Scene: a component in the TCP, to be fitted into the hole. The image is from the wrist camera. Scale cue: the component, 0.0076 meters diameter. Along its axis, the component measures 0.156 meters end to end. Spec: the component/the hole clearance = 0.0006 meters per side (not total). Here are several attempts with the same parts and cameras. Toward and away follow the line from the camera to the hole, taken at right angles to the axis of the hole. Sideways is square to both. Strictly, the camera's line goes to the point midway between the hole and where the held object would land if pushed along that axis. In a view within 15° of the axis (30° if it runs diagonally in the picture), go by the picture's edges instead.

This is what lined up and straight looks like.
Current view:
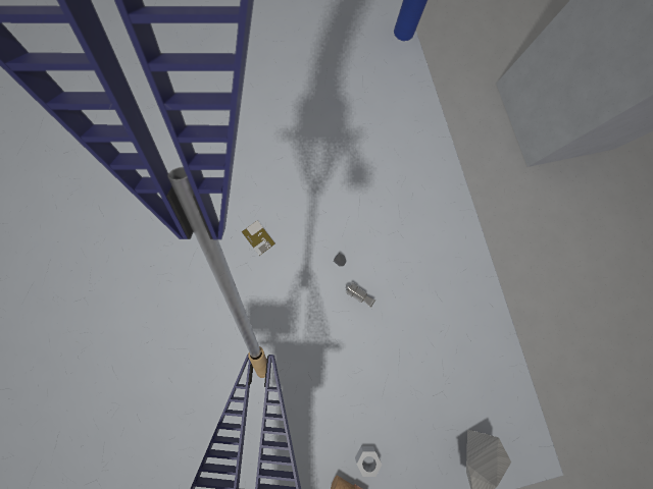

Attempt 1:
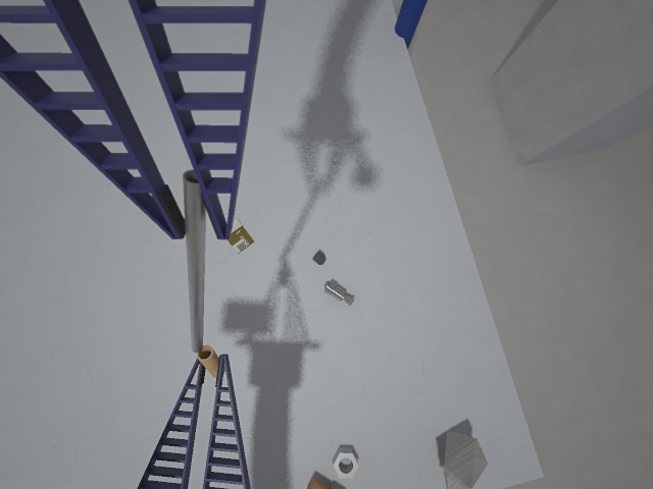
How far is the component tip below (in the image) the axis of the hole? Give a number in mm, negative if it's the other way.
-3
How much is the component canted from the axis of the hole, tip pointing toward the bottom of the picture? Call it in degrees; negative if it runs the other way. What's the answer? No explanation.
-1
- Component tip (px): [197, 347]
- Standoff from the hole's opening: 1 mm

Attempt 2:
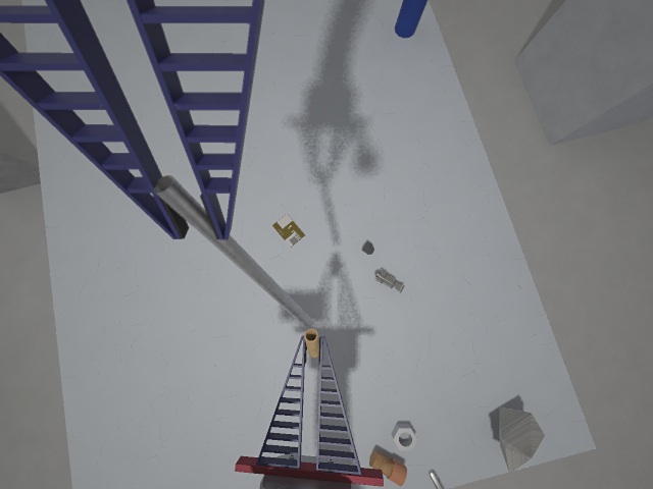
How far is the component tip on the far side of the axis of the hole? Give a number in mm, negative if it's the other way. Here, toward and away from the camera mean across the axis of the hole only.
0
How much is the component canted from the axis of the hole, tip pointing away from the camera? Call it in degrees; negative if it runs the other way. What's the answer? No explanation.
4
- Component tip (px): [308, 323]
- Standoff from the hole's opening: 23 mm

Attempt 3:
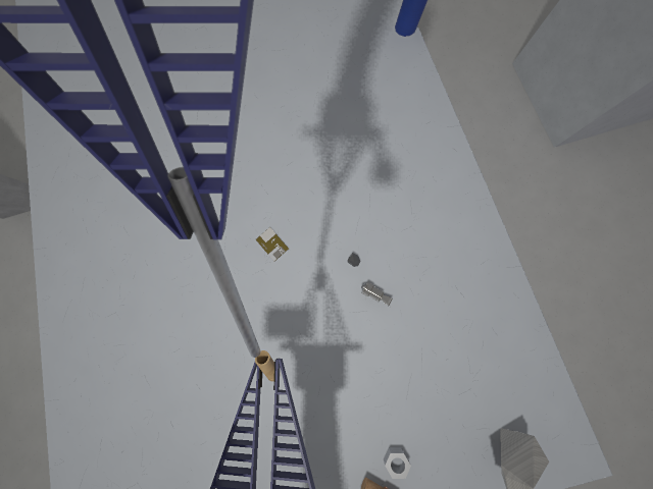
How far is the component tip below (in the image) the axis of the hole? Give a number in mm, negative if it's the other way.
0
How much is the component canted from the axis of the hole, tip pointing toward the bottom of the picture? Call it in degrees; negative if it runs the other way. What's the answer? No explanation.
0
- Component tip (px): [255, 352]
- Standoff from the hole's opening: 11 mm

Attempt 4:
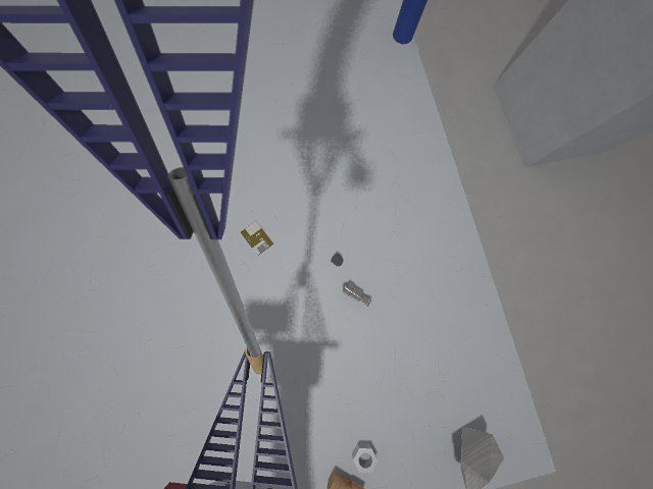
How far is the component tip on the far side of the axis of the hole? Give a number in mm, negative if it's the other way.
-6
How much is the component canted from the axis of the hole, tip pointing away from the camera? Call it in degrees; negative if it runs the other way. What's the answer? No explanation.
0
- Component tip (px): [255, 352]
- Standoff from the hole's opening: 9 mm
